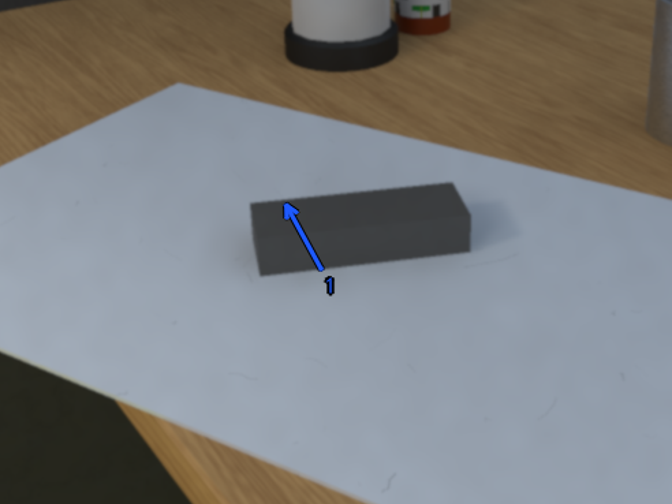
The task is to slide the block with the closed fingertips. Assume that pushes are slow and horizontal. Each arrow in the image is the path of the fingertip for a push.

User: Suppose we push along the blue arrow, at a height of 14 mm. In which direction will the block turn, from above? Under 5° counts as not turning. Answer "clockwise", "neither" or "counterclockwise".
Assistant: clockwise

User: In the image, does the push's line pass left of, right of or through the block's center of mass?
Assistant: Left of it

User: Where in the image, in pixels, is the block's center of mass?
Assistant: [359, 227]

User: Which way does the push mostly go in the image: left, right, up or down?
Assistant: up

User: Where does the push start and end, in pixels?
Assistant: From [321, 269] to [286, 205]
